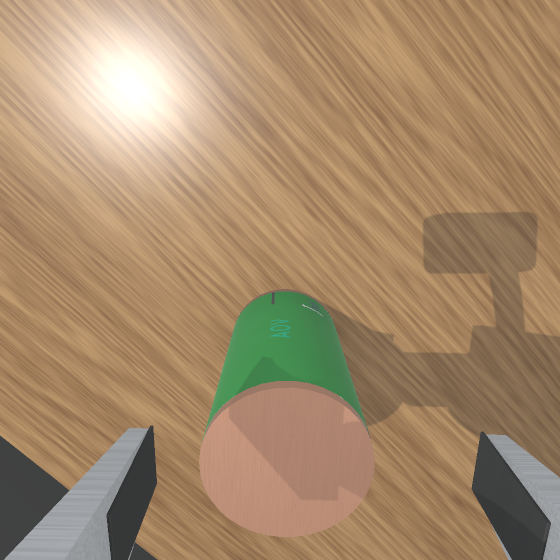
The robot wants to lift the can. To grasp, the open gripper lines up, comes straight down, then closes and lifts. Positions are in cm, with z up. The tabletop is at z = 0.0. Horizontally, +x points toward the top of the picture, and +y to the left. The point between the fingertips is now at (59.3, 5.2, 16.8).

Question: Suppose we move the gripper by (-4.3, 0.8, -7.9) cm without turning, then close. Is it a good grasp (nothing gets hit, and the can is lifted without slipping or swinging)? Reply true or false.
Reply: true

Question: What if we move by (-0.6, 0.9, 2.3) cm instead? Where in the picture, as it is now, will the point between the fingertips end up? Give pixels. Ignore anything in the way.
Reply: (280, 555)

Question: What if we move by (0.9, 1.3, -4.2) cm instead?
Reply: (267, 352)
